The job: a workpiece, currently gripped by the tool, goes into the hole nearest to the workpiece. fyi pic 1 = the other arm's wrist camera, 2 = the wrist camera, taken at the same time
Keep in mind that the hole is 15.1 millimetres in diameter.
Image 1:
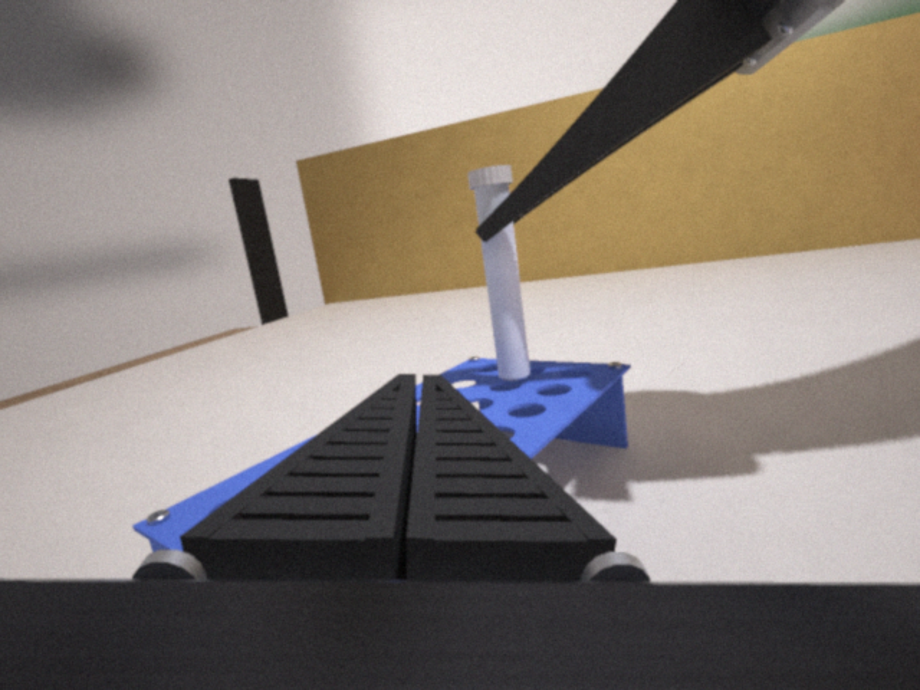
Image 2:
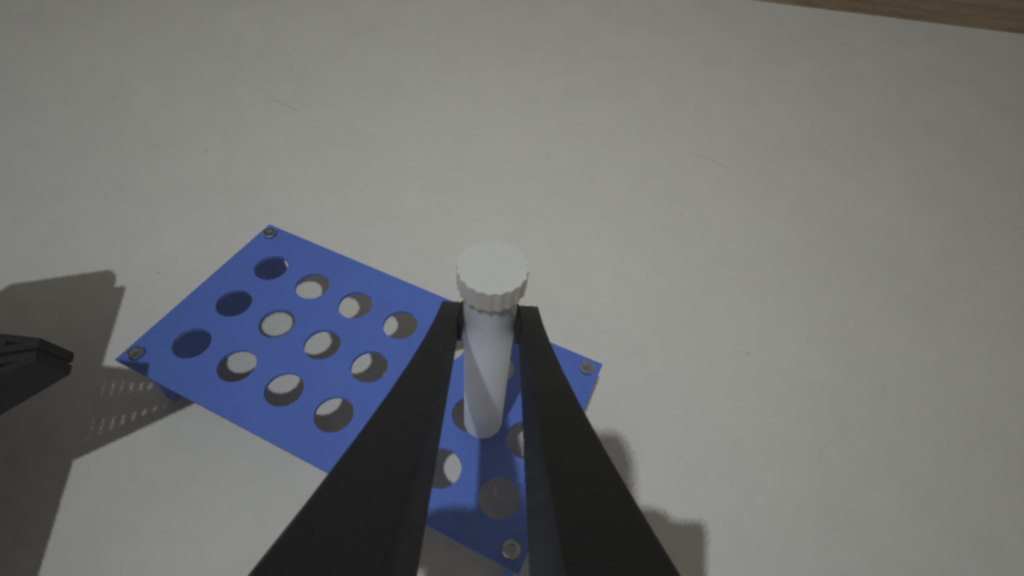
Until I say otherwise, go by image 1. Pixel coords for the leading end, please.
[514, 376]
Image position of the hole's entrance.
[505, 386]
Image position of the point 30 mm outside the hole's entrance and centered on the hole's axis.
[496, 321]
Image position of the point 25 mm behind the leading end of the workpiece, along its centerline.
[508, 322]
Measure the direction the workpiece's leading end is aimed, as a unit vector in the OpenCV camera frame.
[0.15, 0.97, 0.21]
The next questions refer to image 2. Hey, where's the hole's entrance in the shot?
[470, 414]
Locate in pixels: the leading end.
[482, 421]
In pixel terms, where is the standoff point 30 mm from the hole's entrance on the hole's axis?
[471, 376]
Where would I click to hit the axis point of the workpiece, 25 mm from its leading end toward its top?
[484, 390]
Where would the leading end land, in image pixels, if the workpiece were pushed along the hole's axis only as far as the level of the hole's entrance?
[482, 424]
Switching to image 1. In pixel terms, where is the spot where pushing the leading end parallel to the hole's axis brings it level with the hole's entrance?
[515, 381]
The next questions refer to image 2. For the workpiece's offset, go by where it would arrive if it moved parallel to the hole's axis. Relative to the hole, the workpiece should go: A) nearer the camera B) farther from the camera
B
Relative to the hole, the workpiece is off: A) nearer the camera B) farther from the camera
A
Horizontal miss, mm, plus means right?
5 mm
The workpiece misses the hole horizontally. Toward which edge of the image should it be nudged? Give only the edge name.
left
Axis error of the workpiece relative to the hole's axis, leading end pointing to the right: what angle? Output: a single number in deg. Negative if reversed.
0
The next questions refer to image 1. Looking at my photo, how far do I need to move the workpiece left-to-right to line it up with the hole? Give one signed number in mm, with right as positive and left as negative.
-5 mm
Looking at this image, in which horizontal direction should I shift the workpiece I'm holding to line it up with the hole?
To the left.
